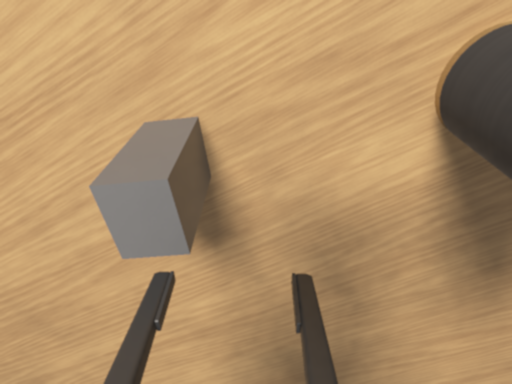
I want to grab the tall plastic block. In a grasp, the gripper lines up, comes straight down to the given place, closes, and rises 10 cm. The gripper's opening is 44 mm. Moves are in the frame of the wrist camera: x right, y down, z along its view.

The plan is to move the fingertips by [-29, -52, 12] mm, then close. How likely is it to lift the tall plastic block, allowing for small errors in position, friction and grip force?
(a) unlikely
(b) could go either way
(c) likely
b

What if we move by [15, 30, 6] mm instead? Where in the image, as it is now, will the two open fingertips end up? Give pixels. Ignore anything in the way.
[216, 347] and [327, 349]

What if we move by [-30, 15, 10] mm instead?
[107, 306] and [214, 308]

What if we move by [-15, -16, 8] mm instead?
[142, 230] and [251, 231]

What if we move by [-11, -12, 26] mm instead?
[164, 235] and [260, 236]

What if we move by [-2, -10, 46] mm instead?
[193, 233] and [277, 234]

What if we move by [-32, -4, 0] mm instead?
[90, 264] and [206, 265]

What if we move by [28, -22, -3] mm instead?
[249, 219] and [369, 220]

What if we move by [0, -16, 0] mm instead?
[175, 234] and [291, 236]
